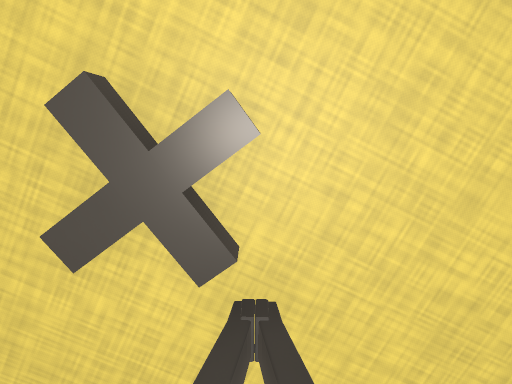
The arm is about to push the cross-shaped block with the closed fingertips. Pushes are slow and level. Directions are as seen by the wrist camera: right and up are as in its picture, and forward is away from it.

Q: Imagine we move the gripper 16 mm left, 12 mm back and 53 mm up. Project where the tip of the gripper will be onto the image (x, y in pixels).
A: [223, 223]

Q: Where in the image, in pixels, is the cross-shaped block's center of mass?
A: [152, 183]

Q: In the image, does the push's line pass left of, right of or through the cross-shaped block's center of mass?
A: Right of it

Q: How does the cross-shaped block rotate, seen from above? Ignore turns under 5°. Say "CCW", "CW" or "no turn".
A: CCW
